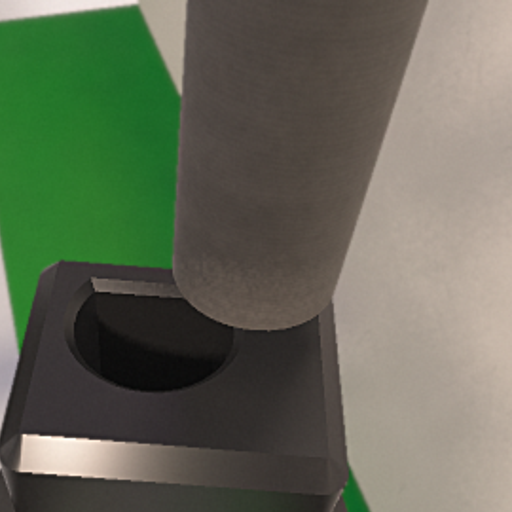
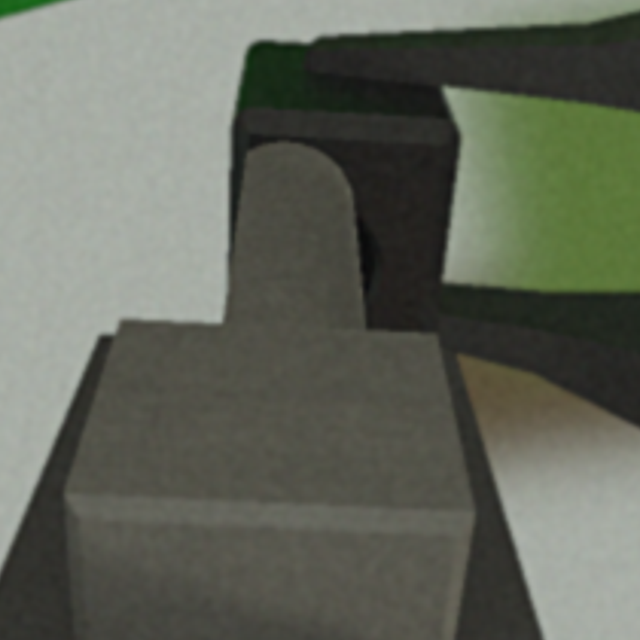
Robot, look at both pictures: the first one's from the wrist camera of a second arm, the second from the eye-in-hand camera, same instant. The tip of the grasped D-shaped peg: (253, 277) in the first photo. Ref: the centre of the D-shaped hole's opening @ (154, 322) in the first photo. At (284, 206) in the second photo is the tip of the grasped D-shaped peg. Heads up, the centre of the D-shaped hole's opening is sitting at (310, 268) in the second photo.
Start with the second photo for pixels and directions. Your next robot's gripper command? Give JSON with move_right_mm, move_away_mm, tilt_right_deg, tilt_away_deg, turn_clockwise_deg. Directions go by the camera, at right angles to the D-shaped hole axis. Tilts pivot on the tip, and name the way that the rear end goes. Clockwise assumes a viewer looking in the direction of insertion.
{"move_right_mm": 3.3, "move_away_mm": 9.9, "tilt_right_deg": 0, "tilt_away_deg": 0, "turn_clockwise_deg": 0}
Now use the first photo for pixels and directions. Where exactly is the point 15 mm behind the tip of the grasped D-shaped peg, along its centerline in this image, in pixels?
(278, 139)
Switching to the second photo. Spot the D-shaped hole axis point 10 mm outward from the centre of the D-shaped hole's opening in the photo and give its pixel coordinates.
(310, 302)
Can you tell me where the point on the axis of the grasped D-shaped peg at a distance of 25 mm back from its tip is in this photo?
(280, 297)
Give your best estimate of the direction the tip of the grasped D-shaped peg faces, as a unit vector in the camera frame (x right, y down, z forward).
[0.00, -0.52, 0.86]
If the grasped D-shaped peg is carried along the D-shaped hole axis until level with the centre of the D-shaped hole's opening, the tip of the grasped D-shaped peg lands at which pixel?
(285, 195)
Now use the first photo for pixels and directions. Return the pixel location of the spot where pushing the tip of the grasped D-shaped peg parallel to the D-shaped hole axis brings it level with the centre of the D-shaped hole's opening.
(248, 304)
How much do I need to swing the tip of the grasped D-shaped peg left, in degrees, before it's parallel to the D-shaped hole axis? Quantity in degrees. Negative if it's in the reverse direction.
0
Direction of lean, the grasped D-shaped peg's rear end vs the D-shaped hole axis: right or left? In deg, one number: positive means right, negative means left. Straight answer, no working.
0
